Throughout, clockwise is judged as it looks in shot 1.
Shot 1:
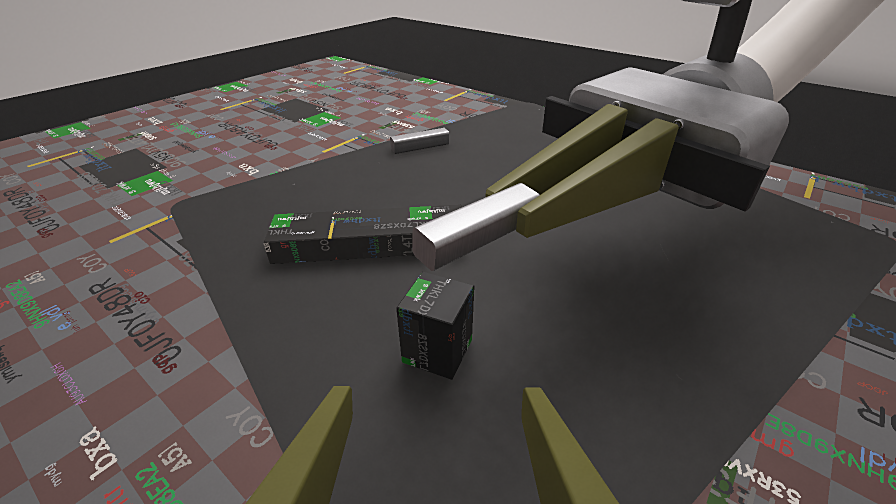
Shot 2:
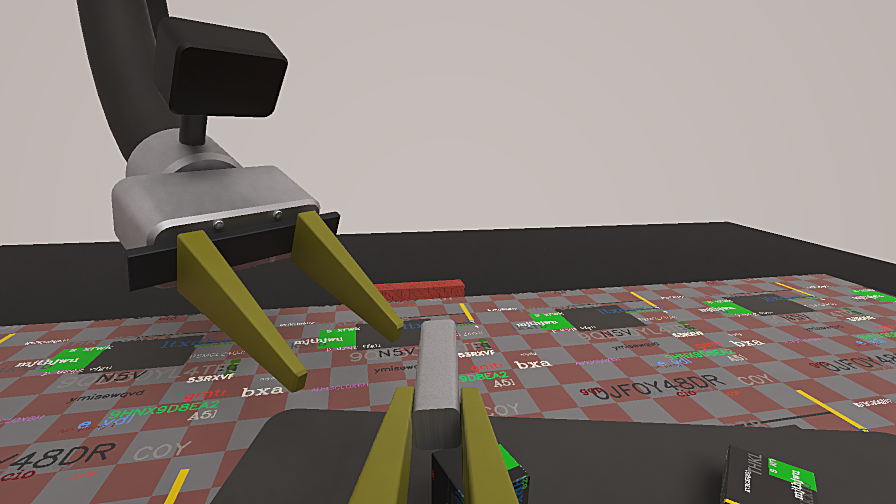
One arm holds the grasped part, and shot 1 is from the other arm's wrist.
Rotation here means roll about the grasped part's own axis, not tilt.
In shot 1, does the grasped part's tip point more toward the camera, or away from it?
Toward
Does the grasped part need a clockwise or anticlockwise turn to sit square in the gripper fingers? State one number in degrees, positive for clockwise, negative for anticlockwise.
-5
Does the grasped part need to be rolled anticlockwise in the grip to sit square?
Yes
